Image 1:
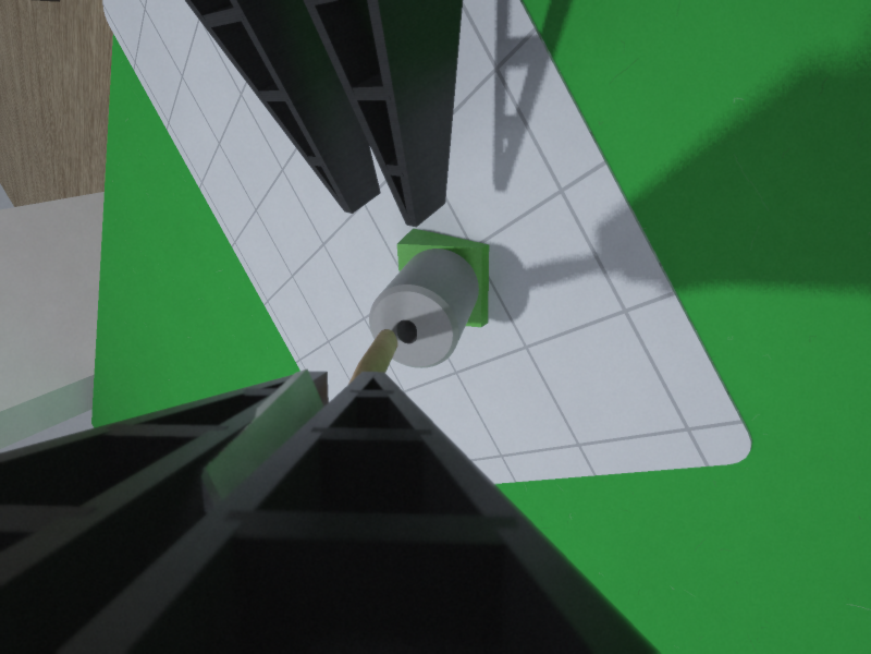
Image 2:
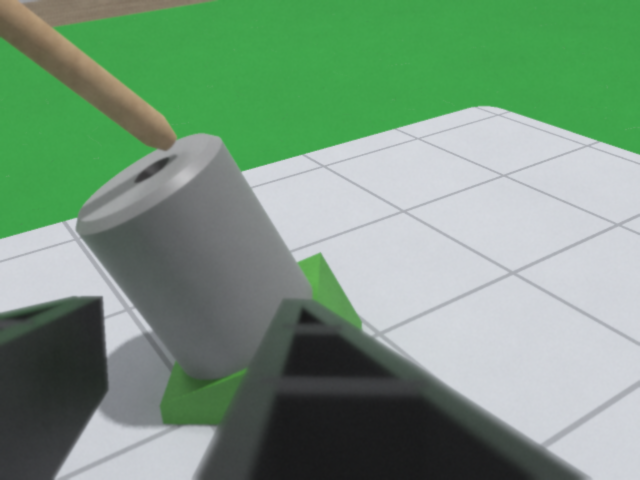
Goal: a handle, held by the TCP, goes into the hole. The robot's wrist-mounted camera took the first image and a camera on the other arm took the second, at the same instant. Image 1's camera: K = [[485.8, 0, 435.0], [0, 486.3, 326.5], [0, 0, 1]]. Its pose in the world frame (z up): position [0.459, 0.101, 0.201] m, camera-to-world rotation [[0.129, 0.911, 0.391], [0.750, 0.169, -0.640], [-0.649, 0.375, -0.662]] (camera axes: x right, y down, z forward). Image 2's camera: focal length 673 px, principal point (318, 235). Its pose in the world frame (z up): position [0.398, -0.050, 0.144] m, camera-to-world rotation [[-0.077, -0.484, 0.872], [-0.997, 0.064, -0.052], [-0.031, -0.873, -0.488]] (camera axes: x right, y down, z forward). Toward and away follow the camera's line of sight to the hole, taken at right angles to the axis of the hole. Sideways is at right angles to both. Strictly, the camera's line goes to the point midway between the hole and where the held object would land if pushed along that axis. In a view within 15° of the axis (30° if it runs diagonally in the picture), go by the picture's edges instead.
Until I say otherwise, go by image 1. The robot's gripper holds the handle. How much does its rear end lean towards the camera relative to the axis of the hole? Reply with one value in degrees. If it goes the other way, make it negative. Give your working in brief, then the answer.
If it were straight, the handle would be seen about 36° from end-on
It's seen about 15° from end-on
Its rear end leans 36 - 15 = 21° closer to the camera, so its leading end points farther from the camera
Final answer: 21

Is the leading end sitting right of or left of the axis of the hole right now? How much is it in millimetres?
Left, 4.1 mm

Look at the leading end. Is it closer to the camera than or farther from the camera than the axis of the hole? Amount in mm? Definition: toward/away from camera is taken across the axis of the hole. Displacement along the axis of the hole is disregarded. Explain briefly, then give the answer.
Image 1: leading end at (389, 338), hole at (406, 331)
Image 2: leading end at (169, 142), hole at (152, 169)
Let g be the gap along the axis, d the offset away from image 1's camera, and s the offset to the right in image 1
s ≈ -4.1 mm
In image 1 it looks 5.6 mm out along the axis: 0.56 g + 0.83 d + 0.02 s = 5.6
In image 2 it looks 2.8 mm out along the axis: 0.98 g + 0.11 d + 0.19 s = 2.8
Solving: g = 3.1 mm, d = 4.7 mm
Final answer: Farther, 4.7 mm

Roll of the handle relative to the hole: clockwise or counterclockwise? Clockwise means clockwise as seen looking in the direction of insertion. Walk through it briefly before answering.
Across its leading end, its midline runs from (386, 331) to (391, 344)
Matched to the hole, that would run from (389, 331) to (389, 345)
So it's rolled about 20° counterclockwise
Final answer: Counterclockwise

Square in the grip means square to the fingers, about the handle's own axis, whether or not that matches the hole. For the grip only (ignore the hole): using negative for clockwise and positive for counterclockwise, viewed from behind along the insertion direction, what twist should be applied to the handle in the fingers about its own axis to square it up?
-20°

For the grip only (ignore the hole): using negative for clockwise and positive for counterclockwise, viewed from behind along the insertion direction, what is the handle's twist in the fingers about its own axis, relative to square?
20°

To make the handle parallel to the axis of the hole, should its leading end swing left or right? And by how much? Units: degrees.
Right, 2 degrees

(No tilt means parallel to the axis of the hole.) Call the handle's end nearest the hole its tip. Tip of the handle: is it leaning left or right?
Left.
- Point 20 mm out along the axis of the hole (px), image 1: (388, 359)
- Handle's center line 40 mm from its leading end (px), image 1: (372, 368)
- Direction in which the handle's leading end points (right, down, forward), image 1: [0.03, -0.20, 0.98]
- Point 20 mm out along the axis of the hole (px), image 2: (94, 85)
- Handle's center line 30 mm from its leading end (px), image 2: (42, 44)
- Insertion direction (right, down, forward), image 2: [0.46, 0.78, 0.42]
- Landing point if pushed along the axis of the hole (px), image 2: (177, 154)
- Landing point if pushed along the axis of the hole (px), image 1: (392, 334)
